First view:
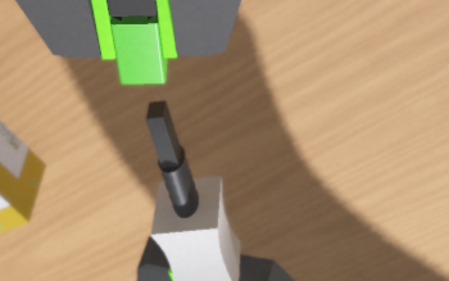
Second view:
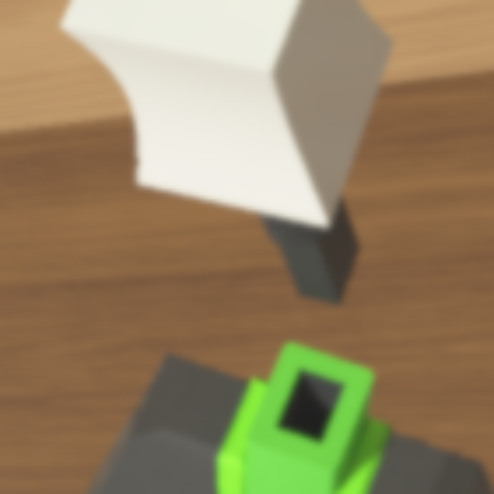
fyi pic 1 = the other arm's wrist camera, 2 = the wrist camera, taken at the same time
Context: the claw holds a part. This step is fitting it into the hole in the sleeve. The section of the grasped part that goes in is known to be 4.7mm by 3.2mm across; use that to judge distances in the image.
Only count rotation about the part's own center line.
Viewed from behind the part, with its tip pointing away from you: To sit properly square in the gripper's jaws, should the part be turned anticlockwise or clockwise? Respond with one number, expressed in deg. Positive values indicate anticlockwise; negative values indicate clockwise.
15
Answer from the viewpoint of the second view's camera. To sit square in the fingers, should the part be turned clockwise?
no
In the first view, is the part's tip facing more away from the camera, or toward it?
toward
